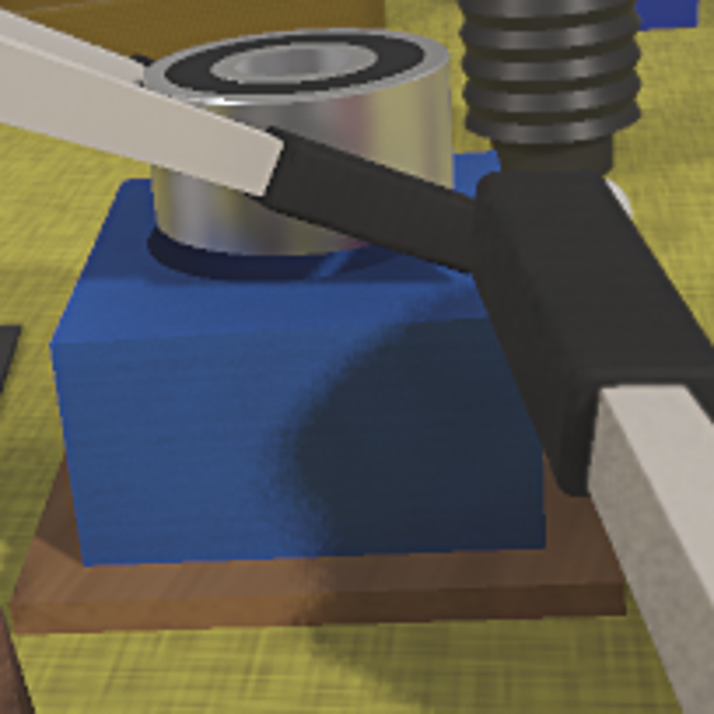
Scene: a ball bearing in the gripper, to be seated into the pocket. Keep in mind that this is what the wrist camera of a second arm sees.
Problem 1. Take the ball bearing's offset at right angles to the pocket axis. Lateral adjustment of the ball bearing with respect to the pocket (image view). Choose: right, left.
Left
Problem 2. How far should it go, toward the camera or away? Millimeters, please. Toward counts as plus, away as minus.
-5 mm
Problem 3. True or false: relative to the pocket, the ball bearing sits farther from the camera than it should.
False
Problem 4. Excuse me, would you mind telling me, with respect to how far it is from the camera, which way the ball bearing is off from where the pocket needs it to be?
Too near the camera
